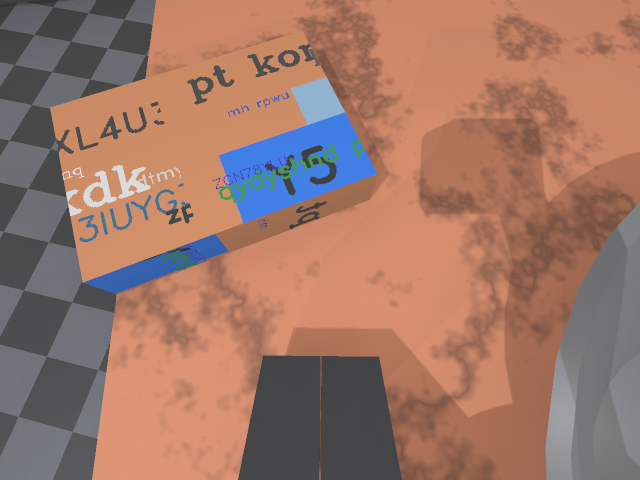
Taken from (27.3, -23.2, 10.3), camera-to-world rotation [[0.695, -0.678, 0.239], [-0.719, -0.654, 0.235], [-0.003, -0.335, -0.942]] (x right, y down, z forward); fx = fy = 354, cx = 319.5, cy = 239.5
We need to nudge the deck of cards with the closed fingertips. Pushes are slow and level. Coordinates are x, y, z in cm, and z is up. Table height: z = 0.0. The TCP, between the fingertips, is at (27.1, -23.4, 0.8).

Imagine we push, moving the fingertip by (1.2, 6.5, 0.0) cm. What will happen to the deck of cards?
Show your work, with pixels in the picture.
The push goes from (320, 377) to (193, 187).
In the picture, it goes mostly up.
The center of mass is at (215, 155).
The push's line passes left of the center of mass.
Pushing up, left of the center of mass, turns it clockwise.
Answer: It slides, and turns clockwise by about 25° (seen from above).
